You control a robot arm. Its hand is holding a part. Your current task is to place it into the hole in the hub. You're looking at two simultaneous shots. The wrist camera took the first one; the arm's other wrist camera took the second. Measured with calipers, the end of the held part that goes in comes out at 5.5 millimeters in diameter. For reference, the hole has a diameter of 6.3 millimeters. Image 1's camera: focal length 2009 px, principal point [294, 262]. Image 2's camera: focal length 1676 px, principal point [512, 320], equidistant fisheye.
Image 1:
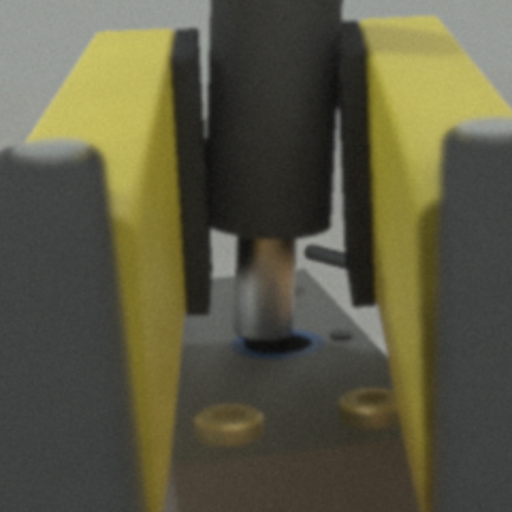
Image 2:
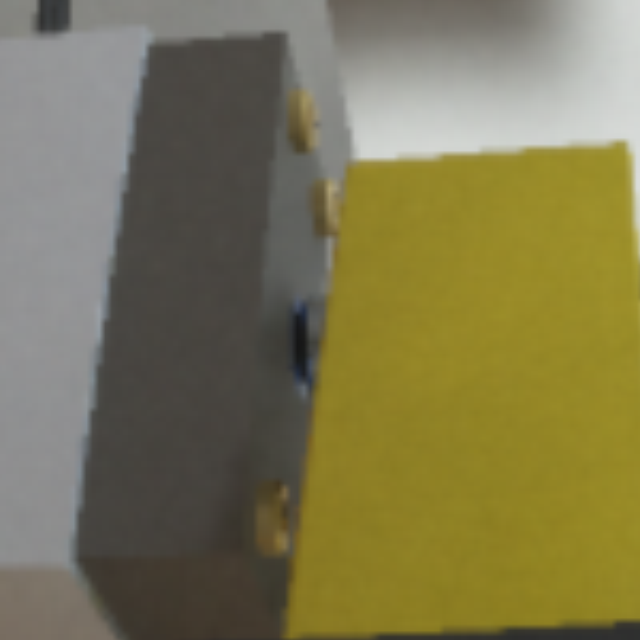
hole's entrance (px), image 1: [277, 343]
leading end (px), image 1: [262, 338]
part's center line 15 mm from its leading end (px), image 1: [269, 179]
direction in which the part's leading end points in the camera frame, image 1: [-0.04, 0.96, 0.28]
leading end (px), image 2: [302, 328]
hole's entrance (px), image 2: [300, 348]
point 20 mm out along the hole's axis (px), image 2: [539, 335]
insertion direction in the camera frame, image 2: [-1.00, 0.06, 0.06]
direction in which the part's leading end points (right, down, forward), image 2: [-1.00, 0.00, 0.01]
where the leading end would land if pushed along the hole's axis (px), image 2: [298, 328]
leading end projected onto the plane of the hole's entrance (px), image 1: [262, 341]
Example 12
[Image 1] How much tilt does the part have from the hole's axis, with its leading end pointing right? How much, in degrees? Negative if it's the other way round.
-4
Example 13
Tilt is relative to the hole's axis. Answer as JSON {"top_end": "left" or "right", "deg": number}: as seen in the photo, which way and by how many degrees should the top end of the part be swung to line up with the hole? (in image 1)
{"top_end": "left", "deg": 4}
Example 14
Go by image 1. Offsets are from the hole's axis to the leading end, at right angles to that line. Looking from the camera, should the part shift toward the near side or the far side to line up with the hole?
Near side
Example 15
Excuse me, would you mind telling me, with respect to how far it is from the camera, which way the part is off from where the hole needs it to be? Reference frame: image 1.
Too far from the camera
